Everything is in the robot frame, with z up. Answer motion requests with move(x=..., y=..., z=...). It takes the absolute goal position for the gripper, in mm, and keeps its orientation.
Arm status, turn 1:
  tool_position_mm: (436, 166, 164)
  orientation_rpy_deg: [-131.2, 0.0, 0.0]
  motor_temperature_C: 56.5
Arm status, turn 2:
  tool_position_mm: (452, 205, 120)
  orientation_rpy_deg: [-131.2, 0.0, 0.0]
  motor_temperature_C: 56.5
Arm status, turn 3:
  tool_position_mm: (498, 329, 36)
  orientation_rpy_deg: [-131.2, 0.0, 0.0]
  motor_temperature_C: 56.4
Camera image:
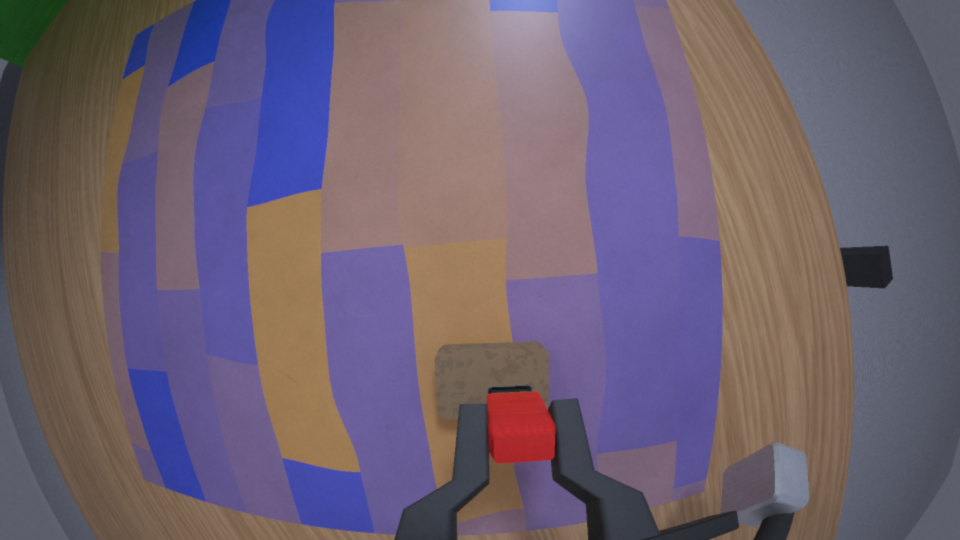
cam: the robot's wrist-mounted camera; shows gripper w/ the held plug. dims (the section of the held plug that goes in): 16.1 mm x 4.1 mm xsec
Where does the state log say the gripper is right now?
(498, 329, 36)
